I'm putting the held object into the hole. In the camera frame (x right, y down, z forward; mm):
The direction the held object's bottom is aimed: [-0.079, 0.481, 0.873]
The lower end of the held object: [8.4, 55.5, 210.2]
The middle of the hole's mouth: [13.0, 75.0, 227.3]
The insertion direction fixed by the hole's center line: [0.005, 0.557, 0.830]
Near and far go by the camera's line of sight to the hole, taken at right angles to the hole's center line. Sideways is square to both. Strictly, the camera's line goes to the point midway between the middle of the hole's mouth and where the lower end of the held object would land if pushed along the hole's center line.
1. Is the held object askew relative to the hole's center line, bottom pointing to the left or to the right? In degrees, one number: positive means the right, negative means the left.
-5
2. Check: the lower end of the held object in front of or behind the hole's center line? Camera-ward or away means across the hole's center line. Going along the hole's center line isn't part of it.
Behind
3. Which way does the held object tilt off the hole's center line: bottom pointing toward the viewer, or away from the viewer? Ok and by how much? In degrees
Away, 4°
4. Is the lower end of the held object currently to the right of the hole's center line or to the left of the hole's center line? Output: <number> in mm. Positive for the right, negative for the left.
-5.3
